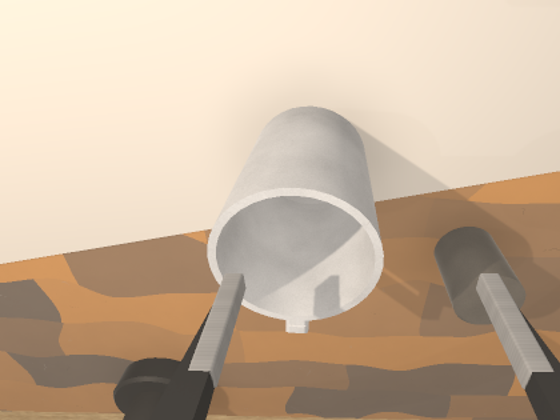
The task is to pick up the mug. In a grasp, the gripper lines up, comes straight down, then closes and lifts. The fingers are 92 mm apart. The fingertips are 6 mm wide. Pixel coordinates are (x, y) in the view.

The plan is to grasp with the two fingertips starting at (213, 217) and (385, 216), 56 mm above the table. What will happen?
It's held firmly, and lifts cleanly.
